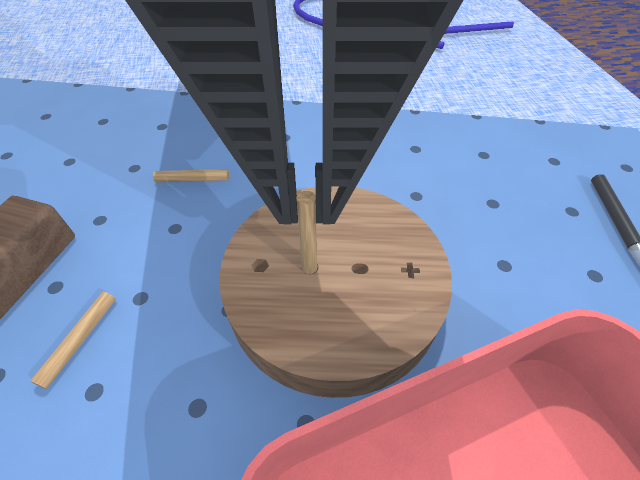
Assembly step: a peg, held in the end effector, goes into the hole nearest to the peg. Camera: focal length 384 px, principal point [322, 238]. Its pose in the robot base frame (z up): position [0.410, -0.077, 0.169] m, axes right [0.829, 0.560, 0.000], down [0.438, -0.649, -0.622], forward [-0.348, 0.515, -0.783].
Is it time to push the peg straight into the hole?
Yes. It's lined up and straight, so slide it straight in.
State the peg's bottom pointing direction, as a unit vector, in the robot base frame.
[0.01, 0.00, -1.00]
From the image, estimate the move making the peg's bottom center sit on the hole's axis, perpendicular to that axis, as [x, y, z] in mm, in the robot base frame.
[0.0, 0.4, 0.0]
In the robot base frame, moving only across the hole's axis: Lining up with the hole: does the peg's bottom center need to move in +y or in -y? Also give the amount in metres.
+y, 0.0004 m
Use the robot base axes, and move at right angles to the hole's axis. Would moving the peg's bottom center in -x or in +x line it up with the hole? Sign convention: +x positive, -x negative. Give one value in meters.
0.0000
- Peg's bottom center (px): [309, 267]
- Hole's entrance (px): [309, 267]
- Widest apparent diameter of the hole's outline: 17 px
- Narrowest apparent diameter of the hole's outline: 14 px
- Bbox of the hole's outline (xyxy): [301, 260, 318, 274]
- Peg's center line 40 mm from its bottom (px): [306, 208]
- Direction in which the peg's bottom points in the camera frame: [0.00, 0.63, 0.78]
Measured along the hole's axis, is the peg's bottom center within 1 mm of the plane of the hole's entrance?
Yes
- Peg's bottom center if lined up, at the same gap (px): [309, 266]
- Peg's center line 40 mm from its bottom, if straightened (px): [306, 208]
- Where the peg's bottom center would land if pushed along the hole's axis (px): [309, 267]
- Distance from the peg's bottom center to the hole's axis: 0.0004 m
